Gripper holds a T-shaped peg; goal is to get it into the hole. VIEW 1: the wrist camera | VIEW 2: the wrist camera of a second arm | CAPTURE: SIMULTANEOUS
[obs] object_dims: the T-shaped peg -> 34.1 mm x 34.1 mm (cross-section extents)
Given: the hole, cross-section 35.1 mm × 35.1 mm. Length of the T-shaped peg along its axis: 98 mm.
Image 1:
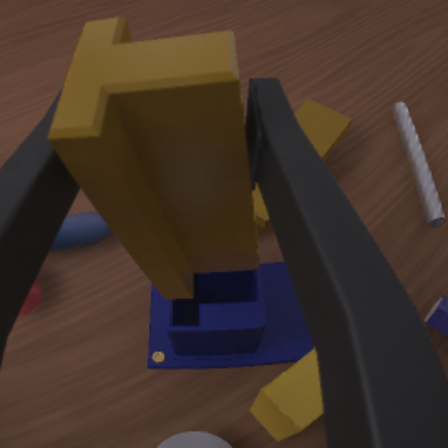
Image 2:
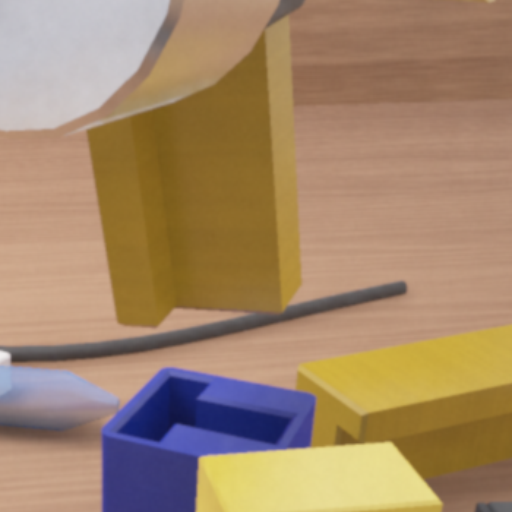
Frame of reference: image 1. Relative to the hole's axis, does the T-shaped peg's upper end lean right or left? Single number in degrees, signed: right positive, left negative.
-7
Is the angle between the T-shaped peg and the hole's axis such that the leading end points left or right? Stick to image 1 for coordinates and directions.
Right
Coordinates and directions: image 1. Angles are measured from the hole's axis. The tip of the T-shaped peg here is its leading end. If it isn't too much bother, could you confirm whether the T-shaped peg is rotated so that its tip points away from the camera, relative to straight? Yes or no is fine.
Yes
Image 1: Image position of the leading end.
(212, 256)
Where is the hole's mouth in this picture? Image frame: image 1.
(213, 286)
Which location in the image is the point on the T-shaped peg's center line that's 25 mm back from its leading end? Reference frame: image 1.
(202, 228)
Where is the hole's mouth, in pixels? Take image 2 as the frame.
(211, 413)
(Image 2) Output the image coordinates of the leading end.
(218, 299)
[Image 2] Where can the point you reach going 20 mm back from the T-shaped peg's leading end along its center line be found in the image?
(209, 213)
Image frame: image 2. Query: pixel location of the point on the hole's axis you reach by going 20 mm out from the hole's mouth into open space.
(216, 335)
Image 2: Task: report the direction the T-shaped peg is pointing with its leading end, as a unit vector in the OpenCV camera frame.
[0.16, 0.84, 0.51]
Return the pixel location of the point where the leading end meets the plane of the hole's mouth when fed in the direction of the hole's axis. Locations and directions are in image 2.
(211, 413)
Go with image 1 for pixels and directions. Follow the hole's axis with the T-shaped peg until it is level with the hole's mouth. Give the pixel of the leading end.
(213, 286)
